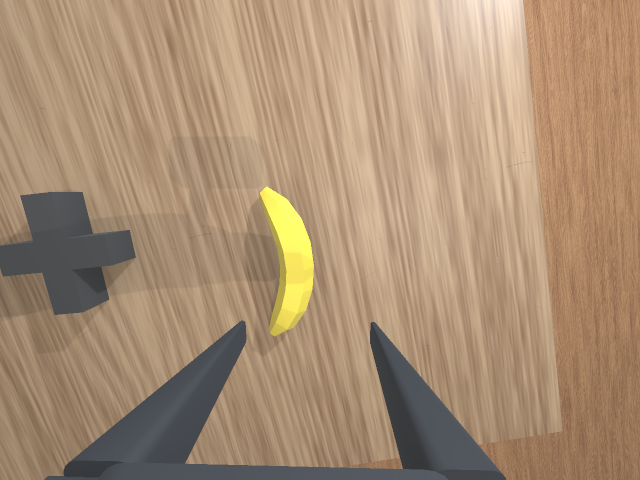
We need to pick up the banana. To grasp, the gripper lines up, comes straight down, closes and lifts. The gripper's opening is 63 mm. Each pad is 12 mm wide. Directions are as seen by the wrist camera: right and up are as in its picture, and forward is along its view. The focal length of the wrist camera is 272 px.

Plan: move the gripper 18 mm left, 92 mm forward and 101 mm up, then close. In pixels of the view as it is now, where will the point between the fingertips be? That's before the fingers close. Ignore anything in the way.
[291, 175]

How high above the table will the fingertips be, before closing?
8 mm

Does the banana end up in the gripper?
No

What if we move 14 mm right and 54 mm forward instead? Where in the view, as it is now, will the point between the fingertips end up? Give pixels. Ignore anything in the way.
[330, 306]

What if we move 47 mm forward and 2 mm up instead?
[310, 305]

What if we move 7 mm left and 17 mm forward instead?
[296, 321]

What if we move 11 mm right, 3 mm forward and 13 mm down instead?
[328, 353]
